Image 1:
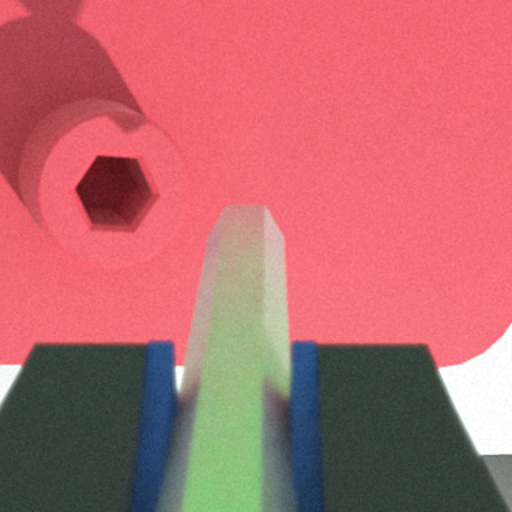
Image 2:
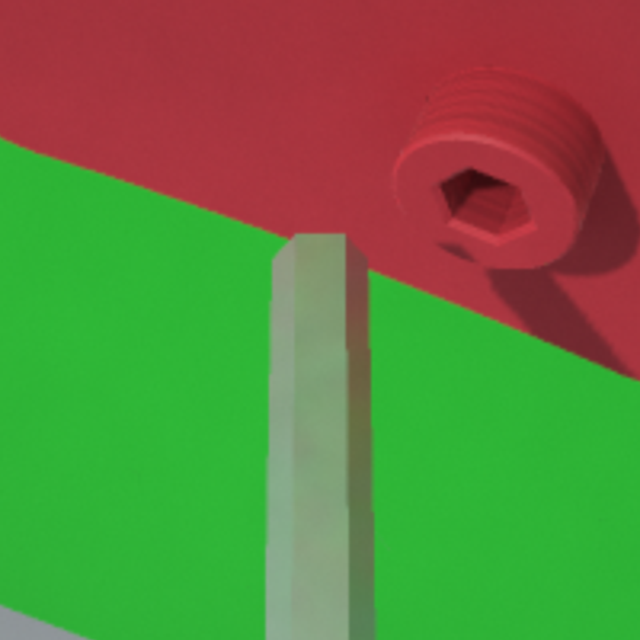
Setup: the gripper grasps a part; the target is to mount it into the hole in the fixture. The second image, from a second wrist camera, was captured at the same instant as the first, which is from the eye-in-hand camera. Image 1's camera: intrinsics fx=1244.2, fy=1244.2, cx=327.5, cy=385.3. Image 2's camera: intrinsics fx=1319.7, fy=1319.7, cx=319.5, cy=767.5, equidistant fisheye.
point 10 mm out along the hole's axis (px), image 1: (140, 212)
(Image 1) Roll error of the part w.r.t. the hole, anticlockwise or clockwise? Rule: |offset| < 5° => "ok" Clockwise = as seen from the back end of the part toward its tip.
anticlockwise
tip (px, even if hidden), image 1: (246, 236)
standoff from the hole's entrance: 12.1 mm
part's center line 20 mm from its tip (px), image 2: (320, 471)
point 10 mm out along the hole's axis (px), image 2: (447, 292)
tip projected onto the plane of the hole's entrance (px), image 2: (370, 153)
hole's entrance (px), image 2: (483, 207)
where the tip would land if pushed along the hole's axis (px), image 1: (208, 210)
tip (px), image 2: (320, 254)
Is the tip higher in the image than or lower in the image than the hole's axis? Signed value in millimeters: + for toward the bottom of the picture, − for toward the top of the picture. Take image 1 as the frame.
2.9
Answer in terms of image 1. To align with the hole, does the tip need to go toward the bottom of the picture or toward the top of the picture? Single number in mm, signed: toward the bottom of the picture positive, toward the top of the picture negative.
-2.9
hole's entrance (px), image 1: (115, 192)
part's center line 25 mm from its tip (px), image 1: (240, 310)
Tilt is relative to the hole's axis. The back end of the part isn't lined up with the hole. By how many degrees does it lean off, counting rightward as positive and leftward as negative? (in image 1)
-20.7°
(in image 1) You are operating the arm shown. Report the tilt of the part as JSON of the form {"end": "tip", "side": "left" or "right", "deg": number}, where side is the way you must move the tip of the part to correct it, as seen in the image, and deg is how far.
{"end": "tip", "side": "left", "deg": 20.7}
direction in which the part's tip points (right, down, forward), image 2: [0.00, -0.96, 0.27]
